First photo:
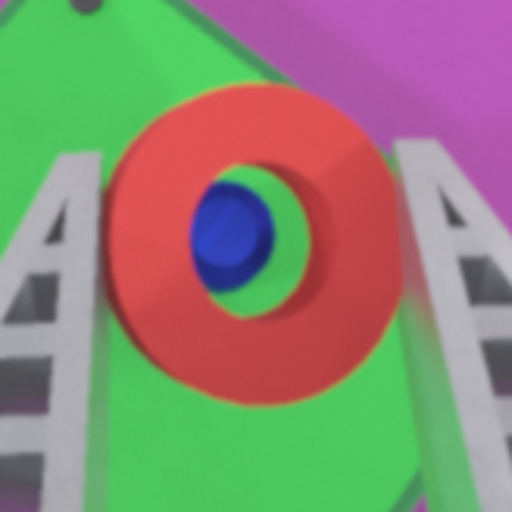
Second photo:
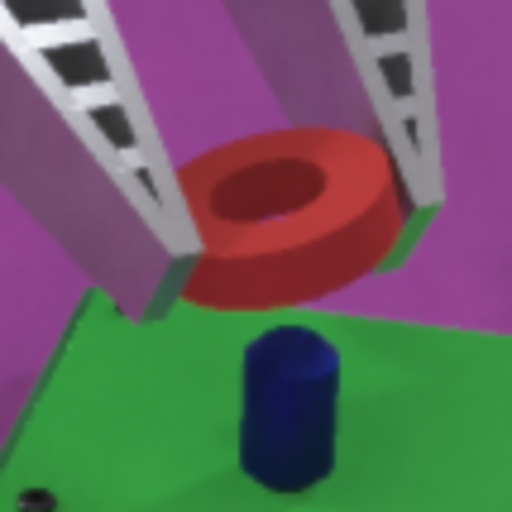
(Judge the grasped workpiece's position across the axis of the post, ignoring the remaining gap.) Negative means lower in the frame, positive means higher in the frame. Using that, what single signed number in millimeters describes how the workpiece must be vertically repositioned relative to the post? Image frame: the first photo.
+1.7 mm
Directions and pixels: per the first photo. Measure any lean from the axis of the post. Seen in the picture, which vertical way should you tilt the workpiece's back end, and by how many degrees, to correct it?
Up, 4.4°
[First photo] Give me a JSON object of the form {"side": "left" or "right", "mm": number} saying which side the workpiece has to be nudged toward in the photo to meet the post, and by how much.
{"side": "left", "mm": 1.0}
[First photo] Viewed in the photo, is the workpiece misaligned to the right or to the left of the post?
Right
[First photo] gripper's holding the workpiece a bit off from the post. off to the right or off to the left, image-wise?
to the right
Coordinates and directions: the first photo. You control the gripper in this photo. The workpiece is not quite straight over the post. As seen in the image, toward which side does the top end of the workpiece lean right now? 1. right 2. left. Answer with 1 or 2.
1
